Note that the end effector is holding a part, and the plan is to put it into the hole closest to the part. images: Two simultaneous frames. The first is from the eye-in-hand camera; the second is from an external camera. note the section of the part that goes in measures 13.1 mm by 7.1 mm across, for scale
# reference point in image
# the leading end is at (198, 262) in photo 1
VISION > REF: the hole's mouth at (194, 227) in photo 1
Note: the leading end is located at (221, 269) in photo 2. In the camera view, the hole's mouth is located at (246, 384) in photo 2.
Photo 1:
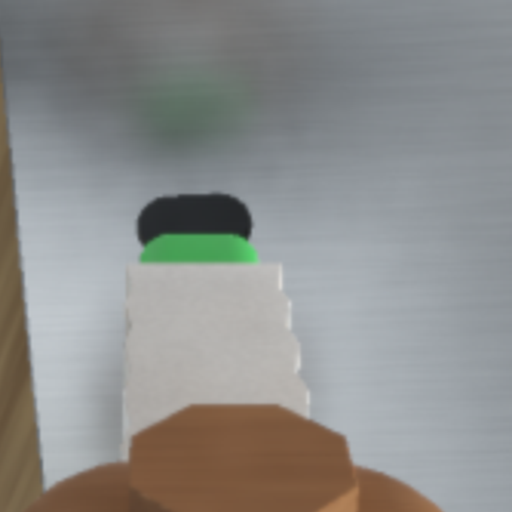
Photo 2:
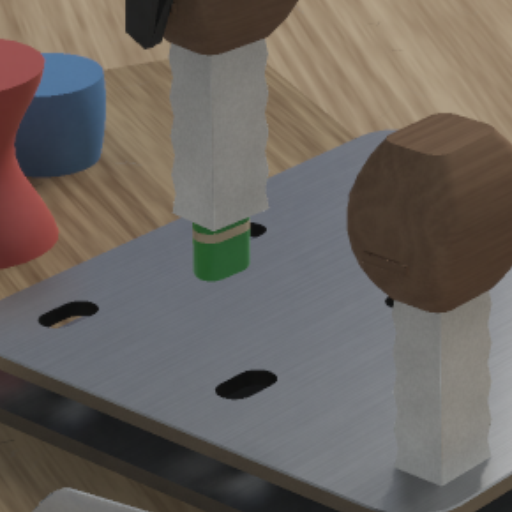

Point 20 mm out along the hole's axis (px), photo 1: (198, 291)
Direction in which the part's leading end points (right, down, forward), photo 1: [0.00, -0.48, 0.88]
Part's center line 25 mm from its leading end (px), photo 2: (220, 157)
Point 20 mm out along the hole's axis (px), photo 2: (242, 297)
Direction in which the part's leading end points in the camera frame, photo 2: [-0.03, 0.86, 0.50]
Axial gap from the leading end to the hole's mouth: 25 mm
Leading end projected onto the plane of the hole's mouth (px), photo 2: (227, 376)
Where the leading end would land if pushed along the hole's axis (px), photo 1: (192, 186)

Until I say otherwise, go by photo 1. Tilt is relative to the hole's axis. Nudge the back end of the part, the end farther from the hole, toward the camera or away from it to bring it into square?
Toward the camera

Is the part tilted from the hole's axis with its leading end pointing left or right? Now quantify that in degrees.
0°

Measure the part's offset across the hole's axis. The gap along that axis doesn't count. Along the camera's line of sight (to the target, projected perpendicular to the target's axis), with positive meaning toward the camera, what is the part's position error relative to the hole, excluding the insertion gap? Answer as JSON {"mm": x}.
{"mm": 5}

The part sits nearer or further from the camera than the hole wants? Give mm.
Nearer, 5 mm.

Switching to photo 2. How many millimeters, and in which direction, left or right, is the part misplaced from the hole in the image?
4 mm, left
